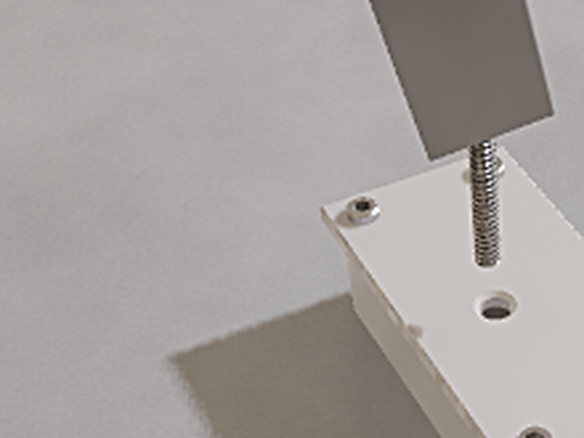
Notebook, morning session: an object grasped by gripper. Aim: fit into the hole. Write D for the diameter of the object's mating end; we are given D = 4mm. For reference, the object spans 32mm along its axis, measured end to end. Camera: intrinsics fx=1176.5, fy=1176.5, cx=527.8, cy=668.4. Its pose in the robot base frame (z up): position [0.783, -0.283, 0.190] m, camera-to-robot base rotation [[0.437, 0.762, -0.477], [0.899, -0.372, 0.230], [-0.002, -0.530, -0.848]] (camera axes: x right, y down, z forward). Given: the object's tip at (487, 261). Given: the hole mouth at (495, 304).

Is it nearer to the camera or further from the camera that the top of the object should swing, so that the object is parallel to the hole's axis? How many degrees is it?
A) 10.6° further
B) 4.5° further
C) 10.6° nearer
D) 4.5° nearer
D
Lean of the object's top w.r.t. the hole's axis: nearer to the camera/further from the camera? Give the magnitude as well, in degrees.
4.5° further
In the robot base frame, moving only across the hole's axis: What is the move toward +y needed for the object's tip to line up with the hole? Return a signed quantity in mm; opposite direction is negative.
+1
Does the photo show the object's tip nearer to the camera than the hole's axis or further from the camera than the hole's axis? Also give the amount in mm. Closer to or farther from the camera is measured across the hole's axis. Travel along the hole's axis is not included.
0 mm
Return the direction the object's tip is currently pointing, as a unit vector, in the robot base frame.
[0.08, -0.02, -1.00]
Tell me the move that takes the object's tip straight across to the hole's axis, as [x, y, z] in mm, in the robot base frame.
[0.2, 0.9, 0.0]
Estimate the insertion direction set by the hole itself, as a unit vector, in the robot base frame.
[0.00, 0.00, -1.00]
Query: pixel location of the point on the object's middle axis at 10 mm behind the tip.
(484, 199)
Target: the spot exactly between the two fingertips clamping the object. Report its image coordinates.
(476, 92)
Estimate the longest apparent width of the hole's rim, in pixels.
34
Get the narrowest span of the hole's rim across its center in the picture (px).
23
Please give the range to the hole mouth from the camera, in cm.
19.1 cm
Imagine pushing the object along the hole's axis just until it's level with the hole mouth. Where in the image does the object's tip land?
(489, 306)
